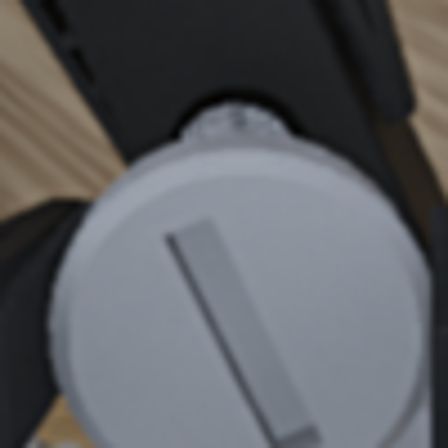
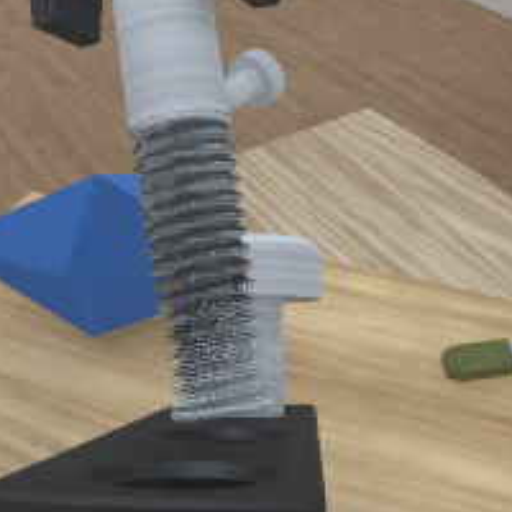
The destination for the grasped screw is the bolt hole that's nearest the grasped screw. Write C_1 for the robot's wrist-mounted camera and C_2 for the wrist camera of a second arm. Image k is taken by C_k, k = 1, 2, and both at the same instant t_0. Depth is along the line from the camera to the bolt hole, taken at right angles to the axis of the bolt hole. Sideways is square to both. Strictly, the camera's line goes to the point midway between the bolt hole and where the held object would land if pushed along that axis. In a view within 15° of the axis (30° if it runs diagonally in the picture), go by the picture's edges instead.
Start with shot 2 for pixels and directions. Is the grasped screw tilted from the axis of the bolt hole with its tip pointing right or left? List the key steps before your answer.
Tip at (223, 413)
50 mm back along its center line: (183, 149)
If it were straight, that would be at (223, 145)
The difference has a component of 40.6 px left
At about 5.28 px/mm, that's 40.6 / 5.28 = 7.7 mm
Its rear end leans asin(7.7 / 50) = 9° that way, so its tip points right
So: Right
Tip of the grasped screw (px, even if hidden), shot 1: (235, 161)
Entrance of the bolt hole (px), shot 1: (239, 156)
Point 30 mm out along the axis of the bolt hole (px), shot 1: (214, 203)
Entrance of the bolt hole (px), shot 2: (223, 434)
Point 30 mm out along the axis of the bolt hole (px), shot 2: (222, 272)
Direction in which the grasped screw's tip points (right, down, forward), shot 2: [0.16, 0.98, -0.10]
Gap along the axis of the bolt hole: 4.0 mm
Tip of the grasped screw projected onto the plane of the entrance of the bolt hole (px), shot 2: (223, 434)
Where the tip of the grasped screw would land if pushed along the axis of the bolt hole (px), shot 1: (238, 155)
